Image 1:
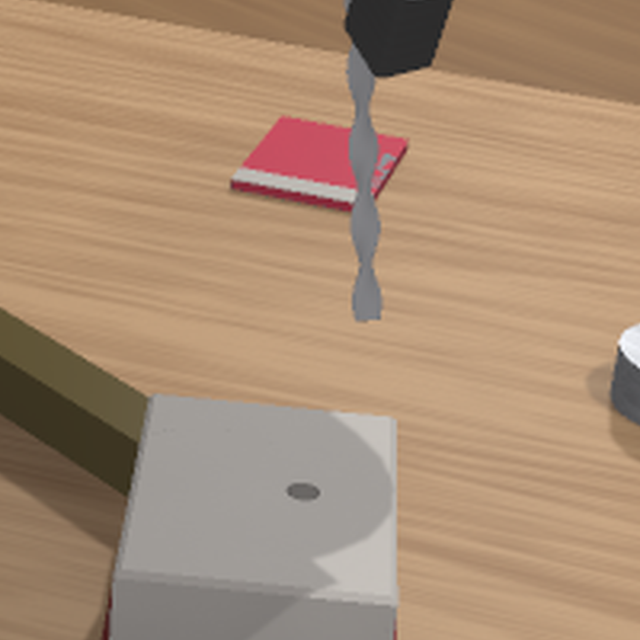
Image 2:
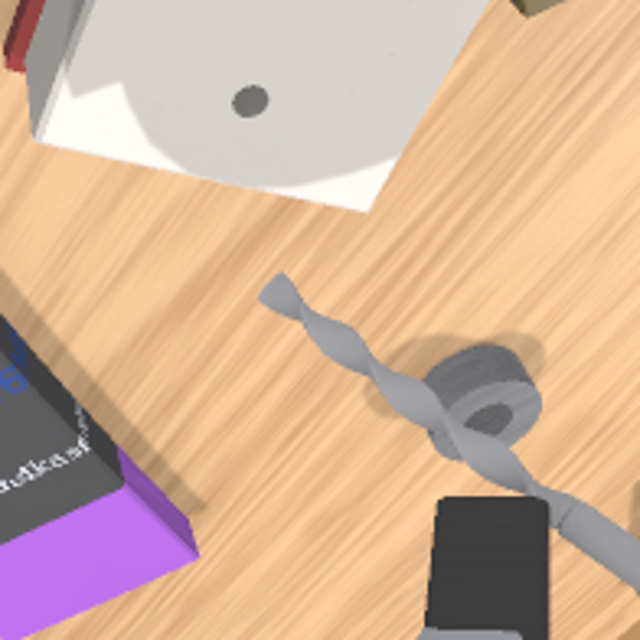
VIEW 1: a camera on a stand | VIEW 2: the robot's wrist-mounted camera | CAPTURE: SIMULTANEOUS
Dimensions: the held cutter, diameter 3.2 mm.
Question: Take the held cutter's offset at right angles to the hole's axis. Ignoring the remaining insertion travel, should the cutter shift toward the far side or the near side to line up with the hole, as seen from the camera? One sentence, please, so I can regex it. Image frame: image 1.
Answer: It should shift toward the far side.
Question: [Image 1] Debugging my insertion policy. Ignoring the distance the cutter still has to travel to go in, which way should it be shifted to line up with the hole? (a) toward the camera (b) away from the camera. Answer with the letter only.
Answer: b
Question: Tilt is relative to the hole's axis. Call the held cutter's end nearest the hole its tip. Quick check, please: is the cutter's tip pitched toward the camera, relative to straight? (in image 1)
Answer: Yes
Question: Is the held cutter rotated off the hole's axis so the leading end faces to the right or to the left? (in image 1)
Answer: right
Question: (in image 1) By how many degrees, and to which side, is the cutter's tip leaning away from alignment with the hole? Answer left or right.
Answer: 8.1 degrees, right
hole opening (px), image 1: [303, 491]
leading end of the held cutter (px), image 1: [367, 320]
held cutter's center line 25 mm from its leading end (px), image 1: [361, 82]
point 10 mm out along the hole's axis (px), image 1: [311, 414]
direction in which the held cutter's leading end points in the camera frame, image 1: [0.03, 1.00, 0.04]
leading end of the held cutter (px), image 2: [270, 286]
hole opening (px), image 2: [250, 101]
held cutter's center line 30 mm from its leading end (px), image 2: [545, 499]
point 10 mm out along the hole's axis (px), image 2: [274, 159]
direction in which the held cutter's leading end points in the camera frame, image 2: [-0.79, -0.50, 0.35]
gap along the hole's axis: 23 mm
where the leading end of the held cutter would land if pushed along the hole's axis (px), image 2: [216, 135]
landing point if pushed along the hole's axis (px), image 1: [344, 504]
